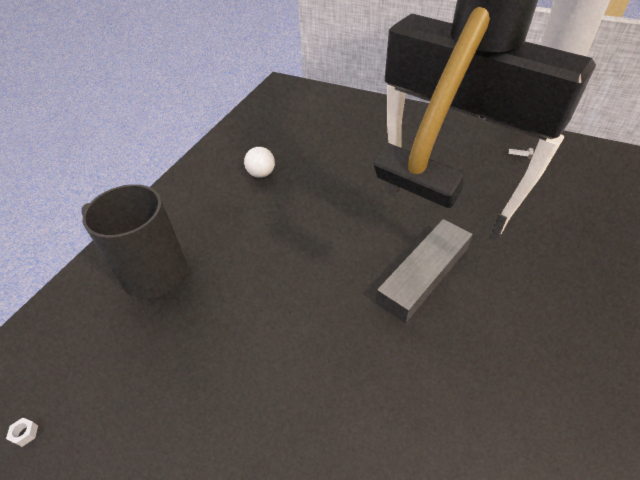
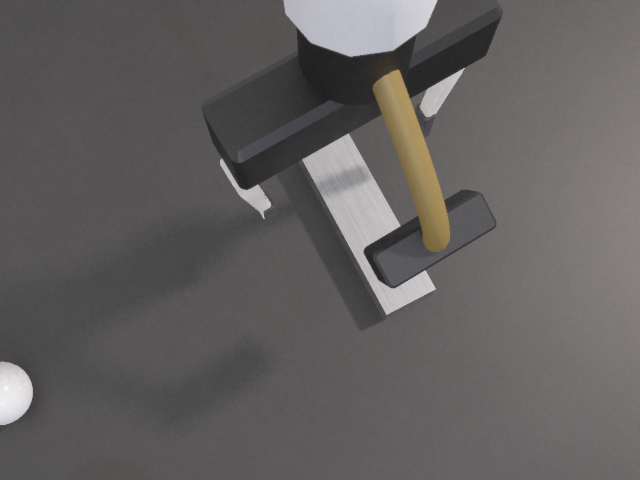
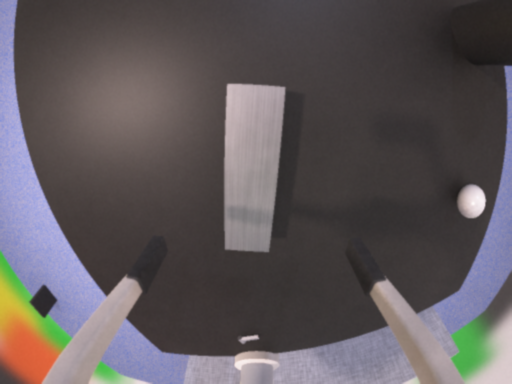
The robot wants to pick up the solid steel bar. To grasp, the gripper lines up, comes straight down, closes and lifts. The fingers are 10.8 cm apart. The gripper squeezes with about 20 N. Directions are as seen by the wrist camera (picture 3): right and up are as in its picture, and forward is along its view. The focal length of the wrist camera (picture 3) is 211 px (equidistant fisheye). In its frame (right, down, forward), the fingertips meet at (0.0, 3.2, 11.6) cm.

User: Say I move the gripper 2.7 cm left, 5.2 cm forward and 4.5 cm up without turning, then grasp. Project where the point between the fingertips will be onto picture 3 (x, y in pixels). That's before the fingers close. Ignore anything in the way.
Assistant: (222, 176)

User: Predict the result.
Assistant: It's held firmly, and lifts cleanly.

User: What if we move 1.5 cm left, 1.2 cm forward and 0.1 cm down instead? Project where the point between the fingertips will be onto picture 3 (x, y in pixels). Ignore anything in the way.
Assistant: (232, 244)

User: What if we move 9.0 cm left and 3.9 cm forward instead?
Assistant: (146, 230)
